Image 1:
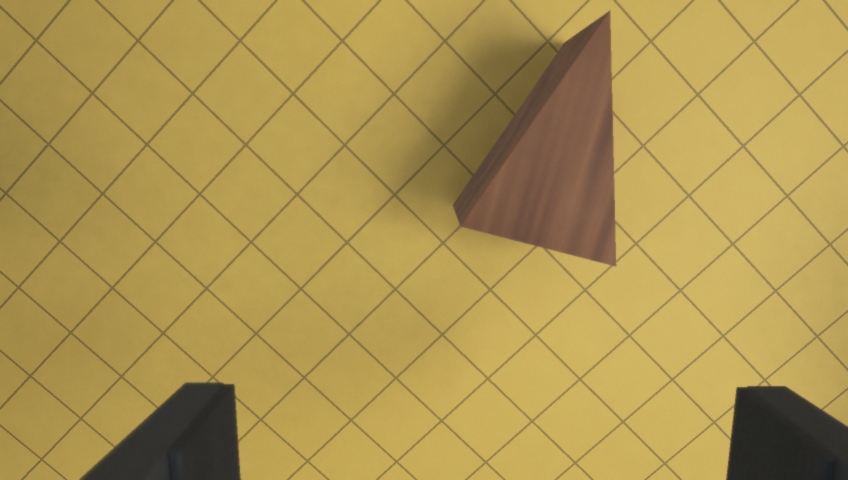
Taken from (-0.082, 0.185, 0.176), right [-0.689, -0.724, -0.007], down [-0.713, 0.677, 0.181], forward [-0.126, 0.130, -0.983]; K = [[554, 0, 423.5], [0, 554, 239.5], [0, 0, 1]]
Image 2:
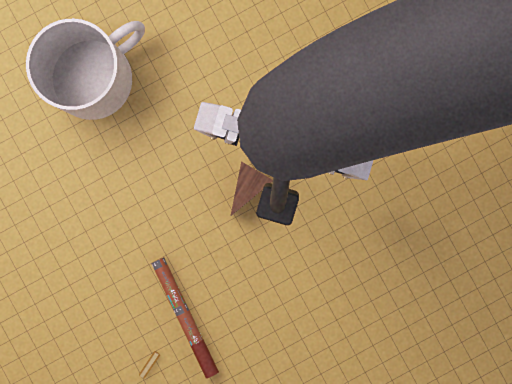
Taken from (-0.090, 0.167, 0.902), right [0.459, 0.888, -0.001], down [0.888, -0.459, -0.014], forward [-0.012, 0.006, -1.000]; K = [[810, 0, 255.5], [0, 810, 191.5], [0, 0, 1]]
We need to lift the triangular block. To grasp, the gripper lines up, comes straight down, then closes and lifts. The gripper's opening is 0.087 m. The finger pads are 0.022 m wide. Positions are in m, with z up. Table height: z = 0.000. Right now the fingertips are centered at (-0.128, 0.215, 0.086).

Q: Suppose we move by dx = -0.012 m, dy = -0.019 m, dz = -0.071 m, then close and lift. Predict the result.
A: The fingers miss it, and close on air.

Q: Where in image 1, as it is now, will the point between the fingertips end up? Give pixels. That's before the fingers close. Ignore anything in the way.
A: (531, 302)
